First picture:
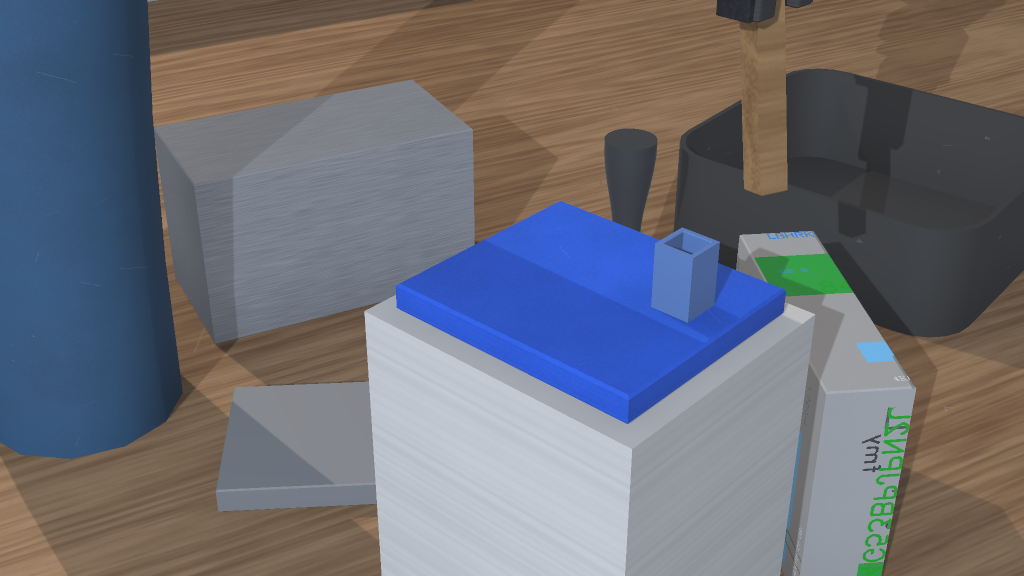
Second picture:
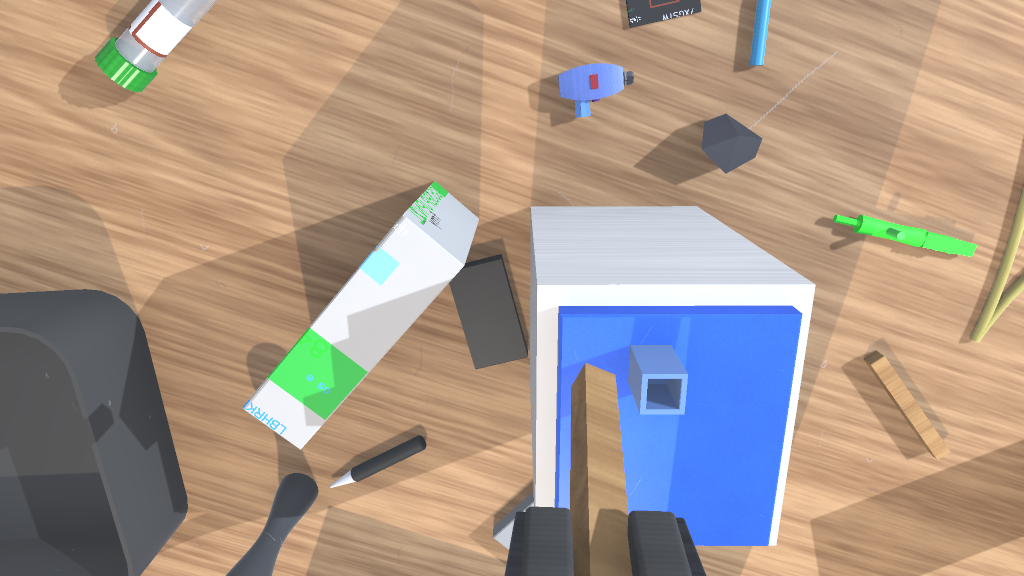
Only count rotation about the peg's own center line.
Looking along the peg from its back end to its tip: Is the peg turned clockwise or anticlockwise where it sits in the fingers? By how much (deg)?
Clockwise, 23 deg

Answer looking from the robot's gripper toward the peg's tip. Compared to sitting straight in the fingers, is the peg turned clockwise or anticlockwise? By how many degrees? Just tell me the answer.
Clockwise, 23 deg

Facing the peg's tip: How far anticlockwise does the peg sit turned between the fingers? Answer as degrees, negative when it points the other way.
23

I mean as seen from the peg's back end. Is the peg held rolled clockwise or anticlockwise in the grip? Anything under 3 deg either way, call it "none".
Clockwise
